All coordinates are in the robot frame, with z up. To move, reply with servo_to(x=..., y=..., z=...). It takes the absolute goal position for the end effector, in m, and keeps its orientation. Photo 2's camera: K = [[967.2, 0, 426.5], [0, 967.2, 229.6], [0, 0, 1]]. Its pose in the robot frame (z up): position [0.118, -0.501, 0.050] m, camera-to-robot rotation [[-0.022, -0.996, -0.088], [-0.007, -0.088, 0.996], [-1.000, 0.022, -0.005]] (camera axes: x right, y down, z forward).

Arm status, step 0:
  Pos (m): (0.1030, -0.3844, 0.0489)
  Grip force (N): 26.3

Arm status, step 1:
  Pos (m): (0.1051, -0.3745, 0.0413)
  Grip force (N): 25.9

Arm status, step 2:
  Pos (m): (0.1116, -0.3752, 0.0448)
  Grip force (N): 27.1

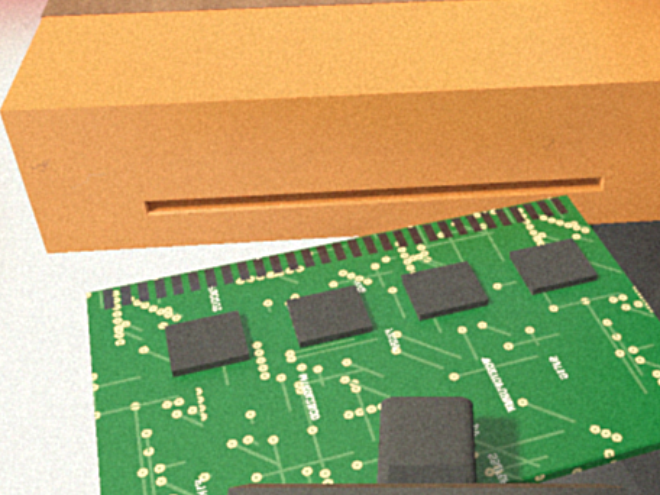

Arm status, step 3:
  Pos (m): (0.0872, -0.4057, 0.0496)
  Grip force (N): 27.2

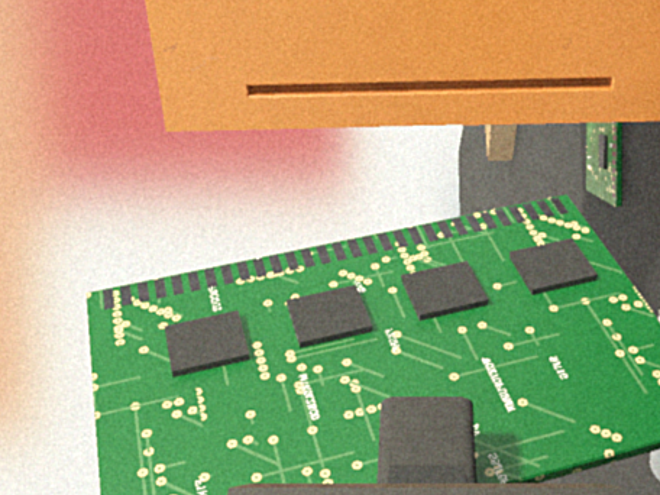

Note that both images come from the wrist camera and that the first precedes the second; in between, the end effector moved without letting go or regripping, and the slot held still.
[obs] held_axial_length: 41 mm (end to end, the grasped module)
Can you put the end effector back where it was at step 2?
servo_to(x=0.1116, y=-0.3752, z=0.0448)
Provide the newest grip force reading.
27.2 N
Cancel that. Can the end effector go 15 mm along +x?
servo_to(x=0.1022, y=-0.4057, z=0.0496)
